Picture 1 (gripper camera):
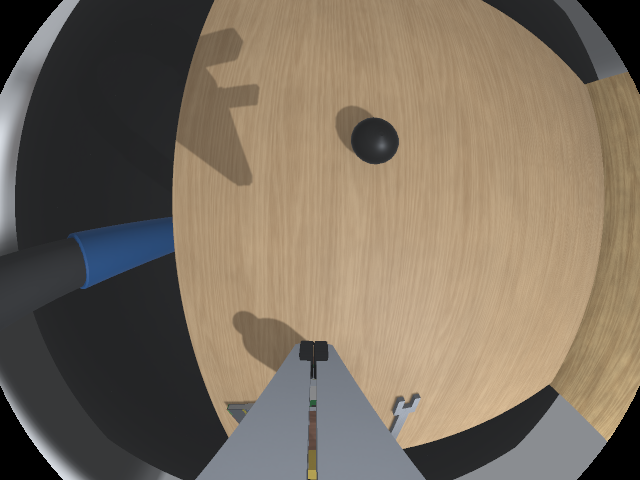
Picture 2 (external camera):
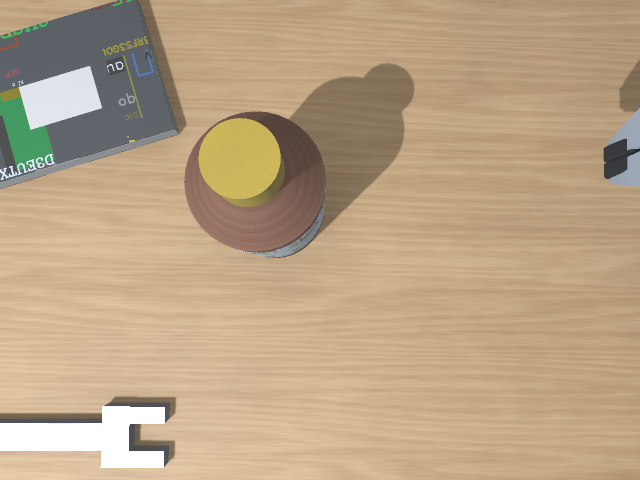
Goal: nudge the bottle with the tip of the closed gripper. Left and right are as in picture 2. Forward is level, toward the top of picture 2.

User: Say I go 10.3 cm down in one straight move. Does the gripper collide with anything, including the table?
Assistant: No.
